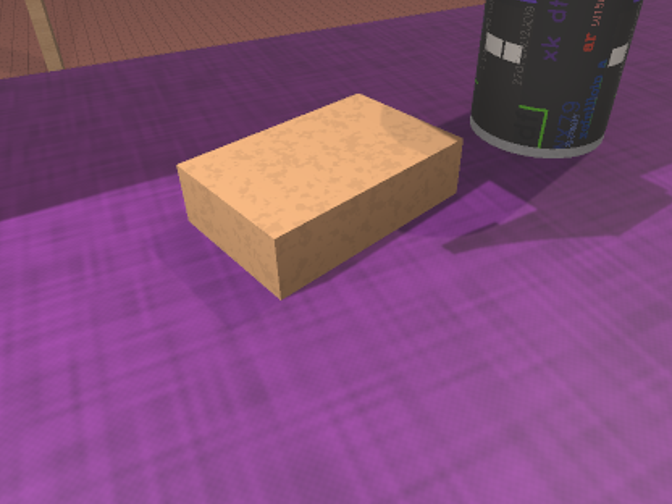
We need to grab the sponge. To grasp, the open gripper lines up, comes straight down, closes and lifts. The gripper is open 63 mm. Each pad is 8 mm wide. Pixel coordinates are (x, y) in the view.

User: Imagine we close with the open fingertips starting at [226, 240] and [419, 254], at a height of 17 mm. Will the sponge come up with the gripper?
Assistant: No.
